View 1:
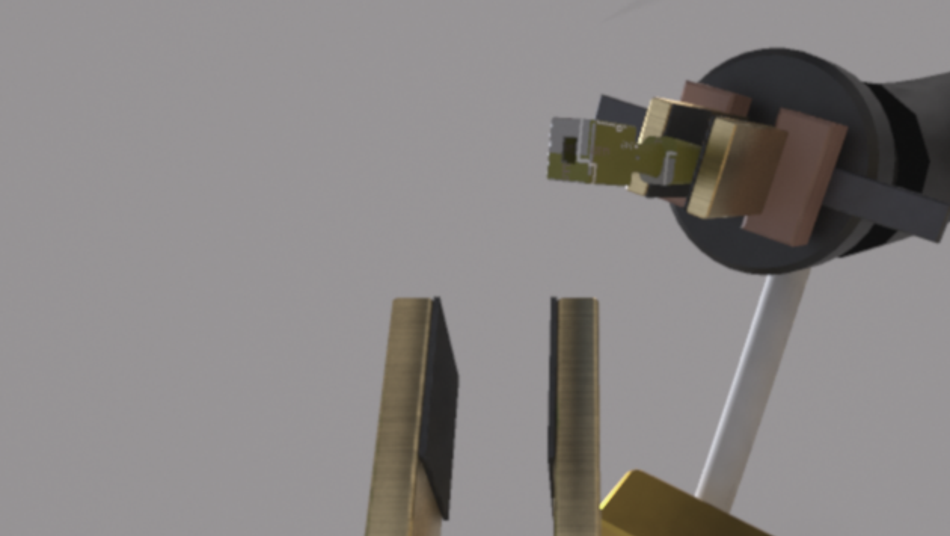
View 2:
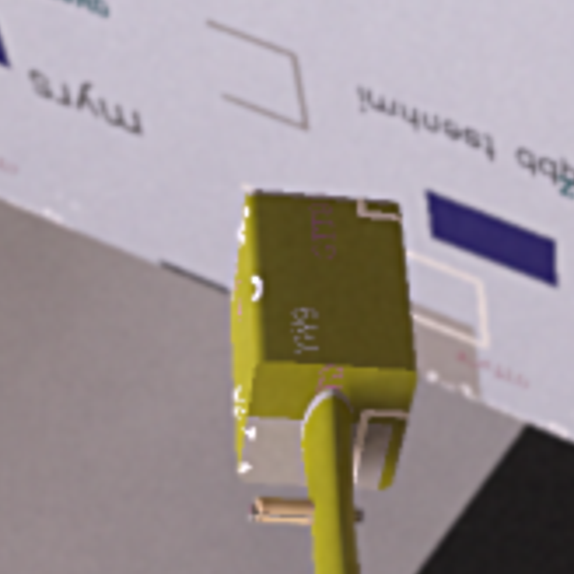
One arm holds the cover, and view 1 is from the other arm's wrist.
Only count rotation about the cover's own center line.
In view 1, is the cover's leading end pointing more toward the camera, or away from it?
toward

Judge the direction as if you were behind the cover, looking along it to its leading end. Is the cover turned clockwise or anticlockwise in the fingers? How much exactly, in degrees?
clockwise, 13 deg

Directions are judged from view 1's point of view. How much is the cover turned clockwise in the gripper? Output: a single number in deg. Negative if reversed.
-13

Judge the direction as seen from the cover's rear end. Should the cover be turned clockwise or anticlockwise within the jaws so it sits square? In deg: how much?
anticlockwise, 13 deg

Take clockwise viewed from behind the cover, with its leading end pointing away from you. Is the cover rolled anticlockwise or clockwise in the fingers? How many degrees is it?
clockwise, 13 deg
